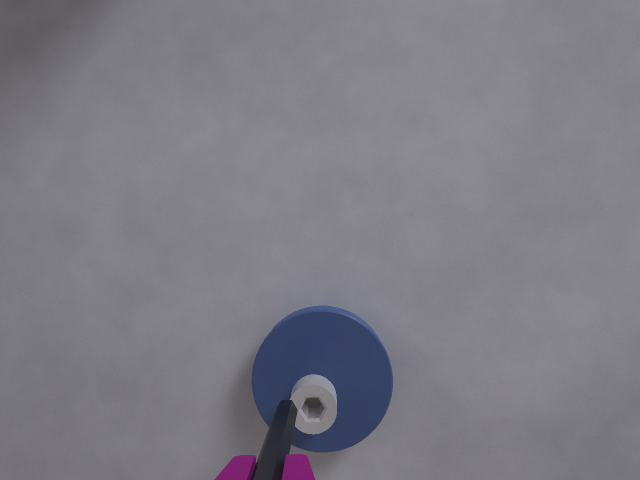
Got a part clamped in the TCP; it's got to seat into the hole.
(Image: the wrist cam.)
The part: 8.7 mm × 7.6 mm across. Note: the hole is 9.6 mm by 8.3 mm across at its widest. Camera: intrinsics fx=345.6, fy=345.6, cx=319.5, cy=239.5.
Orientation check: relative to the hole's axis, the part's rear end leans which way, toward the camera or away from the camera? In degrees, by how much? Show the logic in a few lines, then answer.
Leading end at (286, 409)
30 mm back along its center line: (276, 447)
If it were straight, that would be at (274, 455)
The difference has a component of 8.5 px toward the camera
At about 3.33 px/mm, that's 8.5 / 3.33 = 2.6 mm
Its rear end leans asin(2.6 / 30) = 5° that way, so its leading end points away from the camera
Answer: 5° toward
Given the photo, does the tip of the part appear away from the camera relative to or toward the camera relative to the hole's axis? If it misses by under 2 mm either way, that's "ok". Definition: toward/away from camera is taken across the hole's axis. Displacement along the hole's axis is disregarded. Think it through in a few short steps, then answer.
Leading end at (286, 409), hole at (312, 409)
Gap along the axis ≈ 7.7 mm
Pushed straight in, it lands at (289, 401)
Its miss has a component of 3.7 px toward the camera
Scale that way ≈ 2.45 px/mm
Offset = 3.7 / 2.45 = 1.5 mm
Answer: ok
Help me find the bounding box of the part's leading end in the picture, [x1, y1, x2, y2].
[277, 400, 295, 418]
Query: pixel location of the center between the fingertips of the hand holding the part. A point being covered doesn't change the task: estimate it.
(271, 460)
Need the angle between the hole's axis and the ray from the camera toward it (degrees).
25
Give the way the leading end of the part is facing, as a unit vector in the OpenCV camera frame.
[0.01, 0.11, 0.99]
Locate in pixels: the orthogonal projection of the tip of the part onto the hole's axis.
(311, 418)
